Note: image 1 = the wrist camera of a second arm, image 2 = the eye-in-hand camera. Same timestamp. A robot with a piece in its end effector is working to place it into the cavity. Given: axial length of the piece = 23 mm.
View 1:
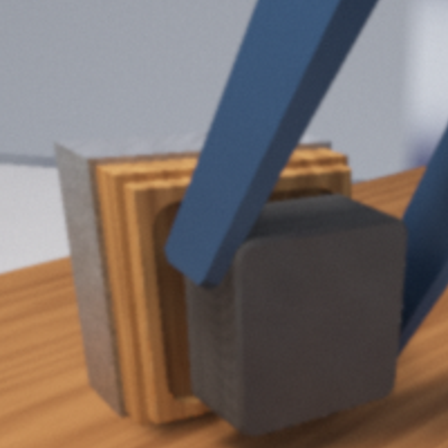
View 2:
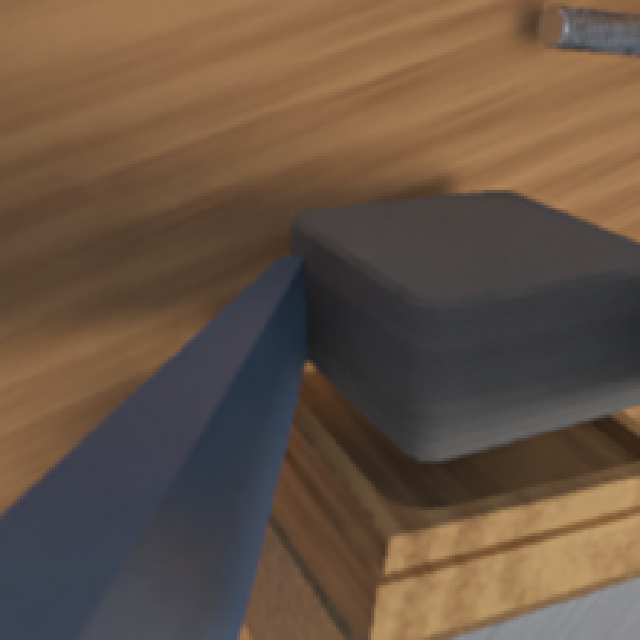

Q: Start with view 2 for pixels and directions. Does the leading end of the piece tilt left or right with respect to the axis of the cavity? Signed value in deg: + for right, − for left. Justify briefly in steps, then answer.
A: Leading end at (465, 370)
20 mm back along its center line: (474, 252)
If it were straight, that would be at (485, 254)
The difference has a component of 11.6 px left
At about 6.57 px/mm, that's 11.6 / 6.57 = 1.8 mm
Its rear end leans asin(1.8 / 20) = 5° that way, so its leading end points right
=> +5
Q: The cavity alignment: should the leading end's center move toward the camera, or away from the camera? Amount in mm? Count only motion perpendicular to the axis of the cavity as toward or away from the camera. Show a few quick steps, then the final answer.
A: View 2: leading end at (465, 370), cavity at (455, 403)
View 1: leading end at (270, 297), cavity at (254, 296)
Let g be the gap along the axis, d the offset away from view 2's camera, and s the offset to the right in view 2
s ≈ 0.8 mm
In view 2 it looks 5.4 mm out along the axis: 0.88 g + 0.47 d = 5.4
In view 1 it looks -1.8 mm across the axis (down is positive): 1.0 d - 0.04 s = -1.8
Solving: g = 7.1 mm, d = -1.8 mm
=> away, 1.8 mm
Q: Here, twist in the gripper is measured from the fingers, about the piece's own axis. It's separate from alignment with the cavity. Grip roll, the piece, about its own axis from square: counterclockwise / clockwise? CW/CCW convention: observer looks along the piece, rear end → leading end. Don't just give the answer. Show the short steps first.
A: Across its leading end, its midline runs from (346, 397) to (569, 347)
Square in the fingers, that would run from (332, 365) to (598, 375)
So it's rolled about 30° counterclockwise
=> counterclockwise
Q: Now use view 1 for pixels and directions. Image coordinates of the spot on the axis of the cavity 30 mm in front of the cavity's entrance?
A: (318, 334)
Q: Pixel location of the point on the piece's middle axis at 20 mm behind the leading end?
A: (318, 325)
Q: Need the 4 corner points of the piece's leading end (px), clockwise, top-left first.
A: (183, 217), (346, 195), (339, 360), (193, 398)
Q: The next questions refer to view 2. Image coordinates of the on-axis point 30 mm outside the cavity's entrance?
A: (484, 232)
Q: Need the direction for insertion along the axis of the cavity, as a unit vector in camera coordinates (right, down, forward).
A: [-0.13, 0.93, 0.34]
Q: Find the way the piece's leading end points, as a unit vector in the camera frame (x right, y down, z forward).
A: [-0.04, 0.94, 0.33]
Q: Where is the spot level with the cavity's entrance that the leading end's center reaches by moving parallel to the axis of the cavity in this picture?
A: (458, 409)
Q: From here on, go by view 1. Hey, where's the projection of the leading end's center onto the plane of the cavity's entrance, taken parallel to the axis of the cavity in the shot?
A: (256, 289)
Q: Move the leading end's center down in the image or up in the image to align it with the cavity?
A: down
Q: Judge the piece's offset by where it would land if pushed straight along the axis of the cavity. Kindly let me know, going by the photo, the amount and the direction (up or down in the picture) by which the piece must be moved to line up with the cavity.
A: Down, 1.8 mm
